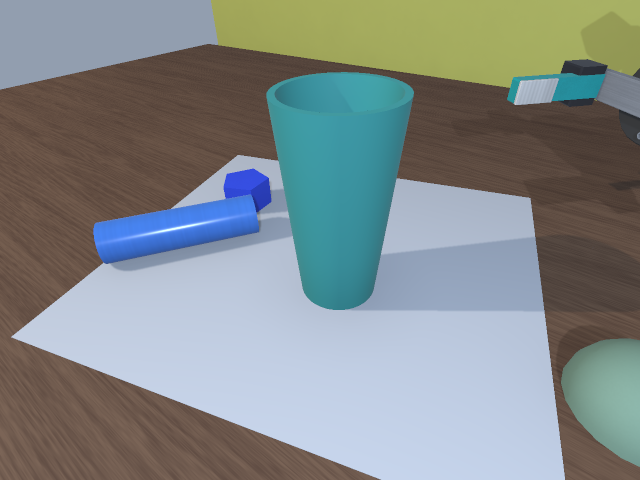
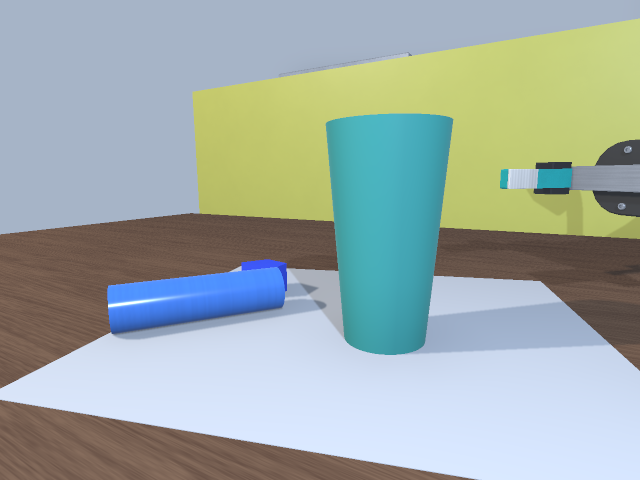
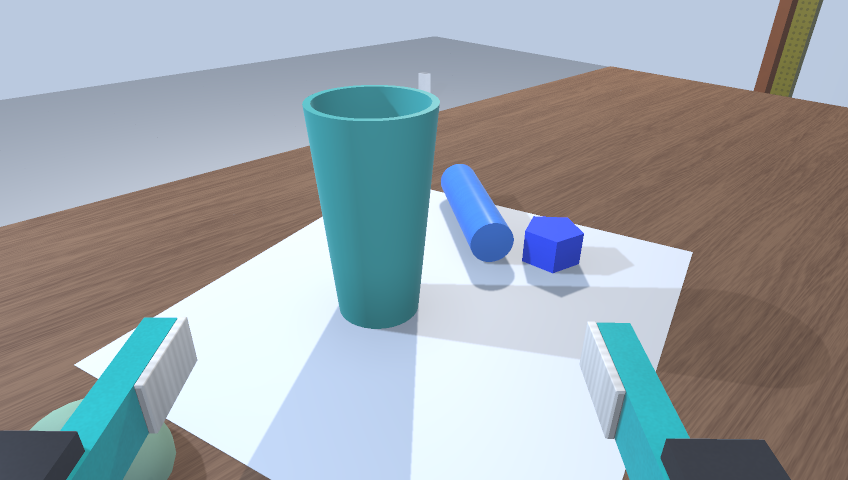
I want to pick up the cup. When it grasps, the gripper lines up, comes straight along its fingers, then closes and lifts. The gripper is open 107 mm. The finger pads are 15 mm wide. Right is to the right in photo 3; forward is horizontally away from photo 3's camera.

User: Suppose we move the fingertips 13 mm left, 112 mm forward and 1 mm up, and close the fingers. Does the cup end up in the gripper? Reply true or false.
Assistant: false
